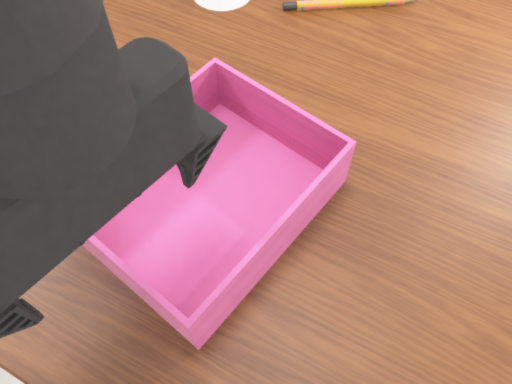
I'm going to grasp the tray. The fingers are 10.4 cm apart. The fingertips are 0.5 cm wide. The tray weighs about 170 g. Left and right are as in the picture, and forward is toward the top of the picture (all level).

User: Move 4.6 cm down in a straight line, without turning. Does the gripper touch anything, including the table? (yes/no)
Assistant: no
